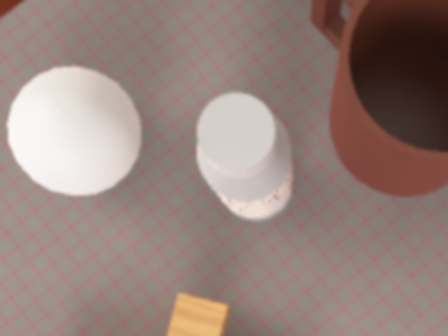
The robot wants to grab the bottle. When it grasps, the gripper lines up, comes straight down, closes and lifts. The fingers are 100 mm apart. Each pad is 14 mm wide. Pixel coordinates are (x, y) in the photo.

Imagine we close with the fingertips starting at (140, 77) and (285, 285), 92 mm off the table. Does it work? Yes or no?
No
